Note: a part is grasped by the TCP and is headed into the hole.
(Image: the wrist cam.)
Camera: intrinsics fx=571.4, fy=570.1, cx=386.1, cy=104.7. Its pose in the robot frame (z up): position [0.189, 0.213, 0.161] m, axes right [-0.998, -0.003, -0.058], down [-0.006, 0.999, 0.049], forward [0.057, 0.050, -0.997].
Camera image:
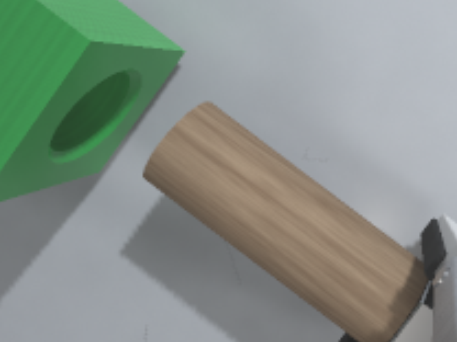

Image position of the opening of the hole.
(98, 116)

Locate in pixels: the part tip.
(179, 140)

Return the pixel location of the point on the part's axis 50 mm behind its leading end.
(341, 263)

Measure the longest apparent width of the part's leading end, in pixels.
101 px

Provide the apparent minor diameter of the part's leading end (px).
25 px

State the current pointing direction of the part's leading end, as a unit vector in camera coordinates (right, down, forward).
[-0.80, -0.60, 0.02]

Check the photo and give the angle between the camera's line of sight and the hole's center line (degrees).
69°

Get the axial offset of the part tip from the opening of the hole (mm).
18 mm

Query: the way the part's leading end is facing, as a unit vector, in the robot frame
[0.80, -0.60, 0.00]

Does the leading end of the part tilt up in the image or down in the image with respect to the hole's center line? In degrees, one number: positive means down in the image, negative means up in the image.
0

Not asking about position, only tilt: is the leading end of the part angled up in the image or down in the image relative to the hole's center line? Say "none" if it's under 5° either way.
none

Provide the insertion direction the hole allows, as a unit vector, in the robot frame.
[0.80, -0.60, 0.00]

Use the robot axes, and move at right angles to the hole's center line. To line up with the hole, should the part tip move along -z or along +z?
+z

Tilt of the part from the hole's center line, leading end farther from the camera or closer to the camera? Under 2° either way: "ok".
ok
